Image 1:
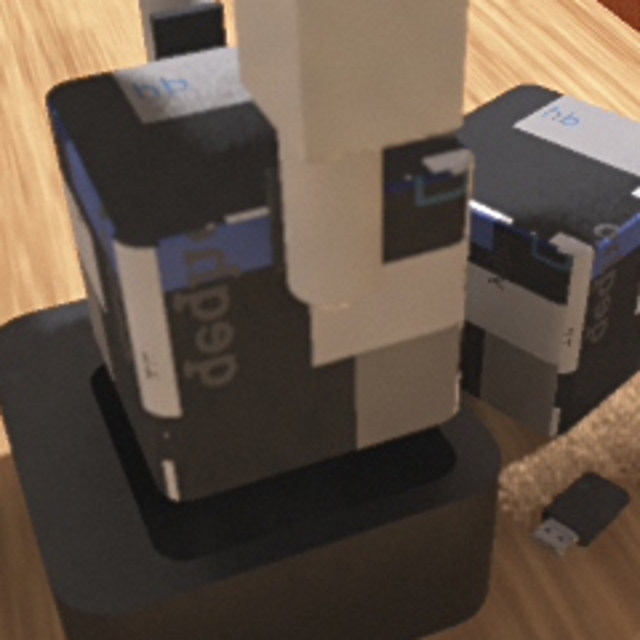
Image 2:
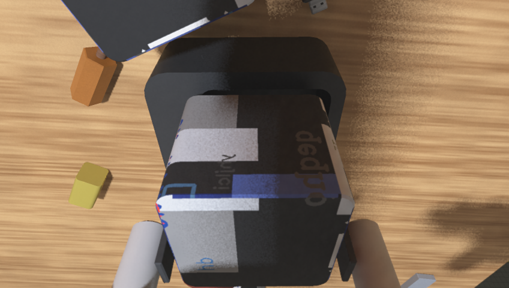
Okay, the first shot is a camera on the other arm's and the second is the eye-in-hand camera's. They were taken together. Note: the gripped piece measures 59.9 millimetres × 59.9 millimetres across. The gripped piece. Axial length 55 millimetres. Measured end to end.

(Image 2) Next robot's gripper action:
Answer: Shift the gripped piece 5.1 mm to the right and 3.2 mm further from the camera. Then guide it straight in.

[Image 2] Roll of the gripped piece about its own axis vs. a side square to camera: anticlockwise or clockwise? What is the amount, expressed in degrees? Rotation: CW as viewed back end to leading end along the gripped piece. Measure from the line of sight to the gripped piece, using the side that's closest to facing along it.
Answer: 0.0 deg
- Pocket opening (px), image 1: (264, 415)
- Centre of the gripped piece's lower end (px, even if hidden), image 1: (267, 366)
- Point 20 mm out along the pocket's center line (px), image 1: (257, 338)
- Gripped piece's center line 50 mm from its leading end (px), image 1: (248, 146)
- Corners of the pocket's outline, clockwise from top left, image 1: (83, 367), (344, 296), (469, 469), (162, 570)
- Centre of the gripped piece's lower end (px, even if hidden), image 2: (254, 146)
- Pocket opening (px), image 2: (264, 140)
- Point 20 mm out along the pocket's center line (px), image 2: (266, 168)
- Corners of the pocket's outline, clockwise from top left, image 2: (198, 89), (333, 88), (315, 179), (211, 180)
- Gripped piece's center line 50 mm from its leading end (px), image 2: (255, 237)
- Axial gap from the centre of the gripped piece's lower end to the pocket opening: 8.0 mm
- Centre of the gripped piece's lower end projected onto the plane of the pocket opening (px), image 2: (254, 136)
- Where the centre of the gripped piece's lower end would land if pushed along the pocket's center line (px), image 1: (270, 396)

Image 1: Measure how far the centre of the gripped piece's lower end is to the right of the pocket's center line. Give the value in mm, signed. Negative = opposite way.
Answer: 1.5

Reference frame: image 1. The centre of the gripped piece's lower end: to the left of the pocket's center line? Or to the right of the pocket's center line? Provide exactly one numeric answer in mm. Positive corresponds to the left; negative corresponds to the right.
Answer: -1.5
